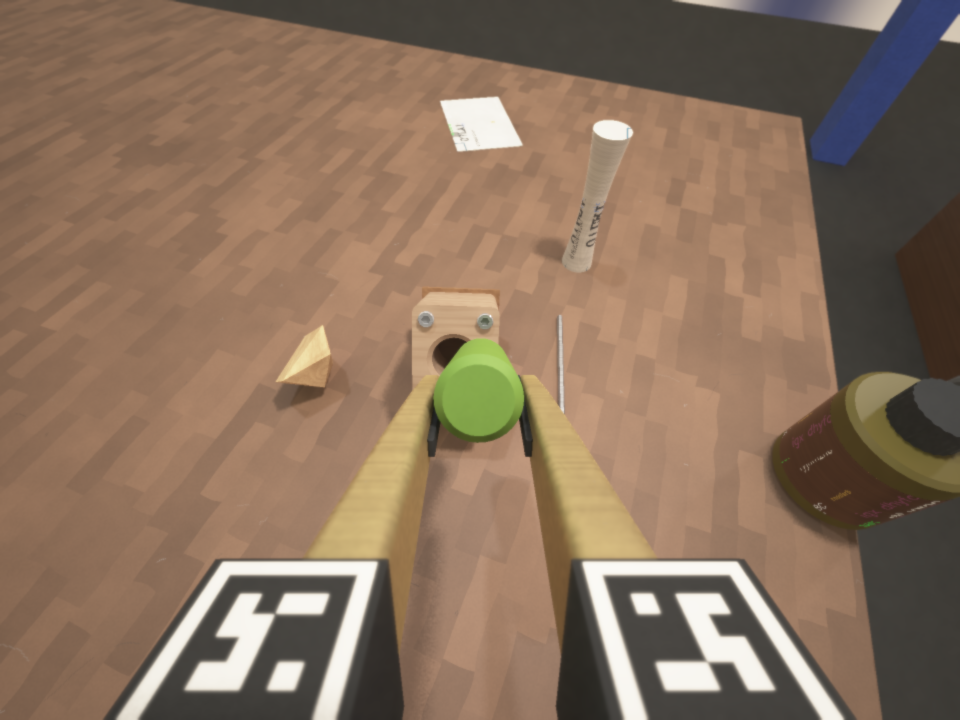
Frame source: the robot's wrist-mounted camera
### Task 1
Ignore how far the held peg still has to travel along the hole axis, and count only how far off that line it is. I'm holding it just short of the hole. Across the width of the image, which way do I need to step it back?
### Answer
To the left.
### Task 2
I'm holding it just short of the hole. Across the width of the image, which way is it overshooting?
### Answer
To the right.
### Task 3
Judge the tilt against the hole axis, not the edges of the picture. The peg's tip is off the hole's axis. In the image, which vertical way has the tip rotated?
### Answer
Down
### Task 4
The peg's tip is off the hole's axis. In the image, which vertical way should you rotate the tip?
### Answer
Up
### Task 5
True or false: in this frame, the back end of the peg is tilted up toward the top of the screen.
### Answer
True
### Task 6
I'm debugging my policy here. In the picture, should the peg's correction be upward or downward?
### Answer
Downward
